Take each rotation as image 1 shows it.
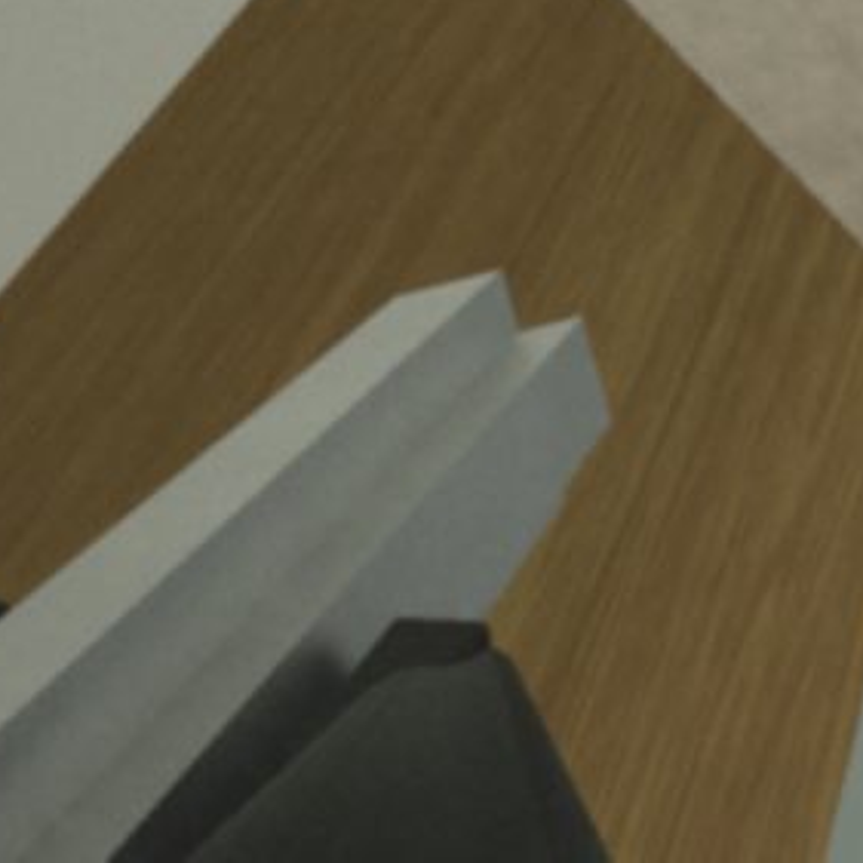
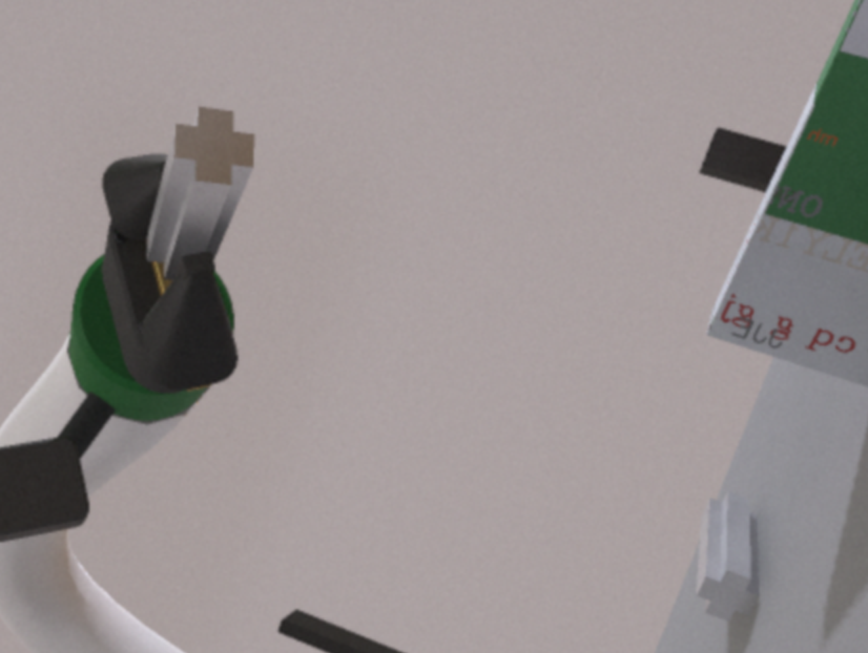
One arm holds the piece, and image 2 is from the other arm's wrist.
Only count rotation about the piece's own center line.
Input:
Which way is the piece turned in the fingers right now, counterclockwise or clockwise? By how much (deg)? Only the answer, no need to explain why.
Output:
Counterclockwise, 17.3°
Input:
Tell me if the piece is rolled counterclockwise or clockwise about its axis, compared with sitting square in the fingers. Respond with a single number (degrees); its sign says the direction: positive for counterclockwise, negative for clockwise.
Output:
17.3
